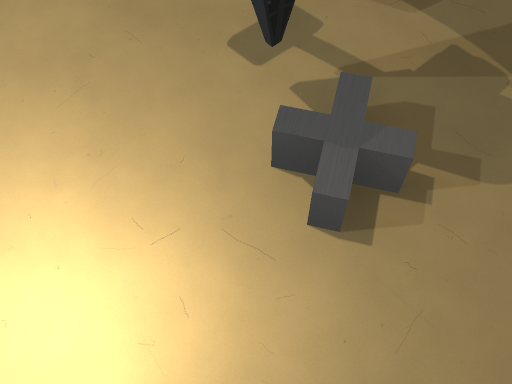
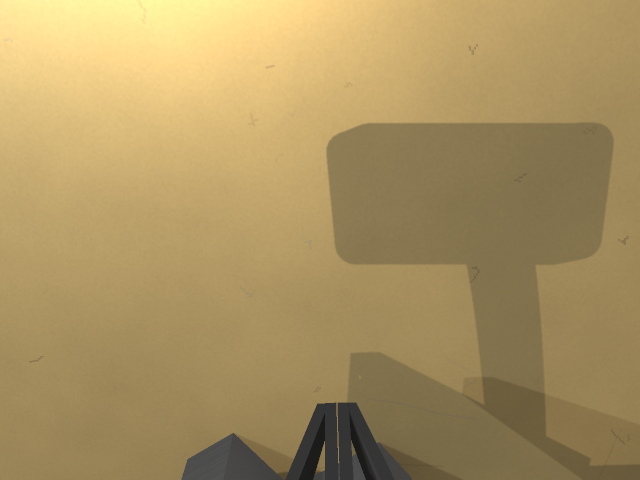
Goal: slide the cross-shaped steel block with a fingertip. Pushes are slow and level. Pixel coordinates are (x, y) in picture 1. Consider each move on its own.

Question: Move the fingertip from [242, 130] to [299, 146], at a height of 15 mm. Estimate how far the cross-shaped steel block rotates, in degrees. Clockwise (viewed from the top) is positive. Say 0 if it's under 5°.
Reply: 0

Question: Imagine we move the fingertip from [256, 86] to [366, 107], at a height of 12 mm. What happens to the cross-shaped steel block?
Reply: It slides, and turns clockwise by about 25° (seen from above).

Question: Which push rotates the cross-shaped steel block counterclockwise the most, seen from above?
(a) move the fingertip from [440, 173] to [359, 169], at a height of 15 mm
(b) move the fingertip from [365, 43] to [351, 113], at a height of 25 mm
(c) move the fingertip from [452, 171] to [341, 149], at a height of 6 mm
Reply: (c)
